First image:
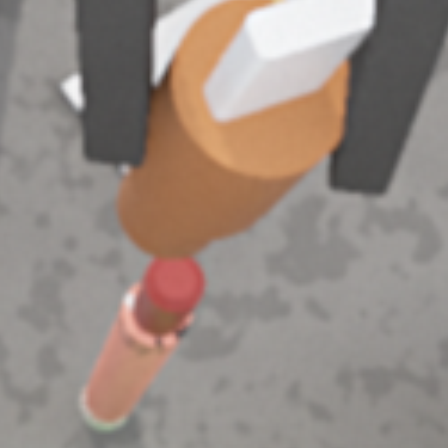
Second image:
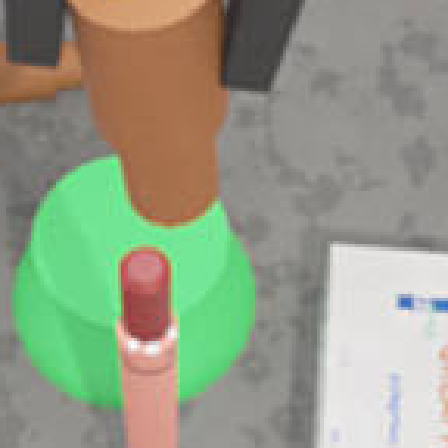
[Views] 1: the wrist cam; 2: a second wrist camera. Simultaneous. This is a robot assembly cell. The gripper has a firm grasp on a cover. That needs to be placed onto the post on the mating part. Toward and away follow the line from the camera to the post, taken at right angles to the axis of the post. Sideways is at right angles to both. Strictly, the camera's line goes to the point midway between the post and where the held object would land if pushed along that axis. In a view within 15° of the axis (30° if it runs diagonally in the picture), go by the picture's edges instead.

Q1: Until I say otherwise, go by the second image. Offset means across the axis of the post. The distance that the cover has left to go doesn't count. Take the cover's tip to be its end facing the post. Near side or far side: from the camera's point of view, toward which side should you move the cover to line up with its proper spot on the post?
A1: Far side
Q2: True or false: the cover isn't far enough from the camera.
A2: True
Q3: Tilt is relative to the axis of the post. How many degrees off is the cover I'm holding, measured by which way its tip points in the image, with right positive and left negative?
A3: 4°
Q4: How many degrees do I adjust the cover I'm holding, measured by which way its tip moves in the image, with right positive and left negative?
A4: -4°
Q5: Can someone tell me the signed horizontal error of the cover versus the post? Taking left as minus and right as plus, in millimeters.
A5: +4.6 mm
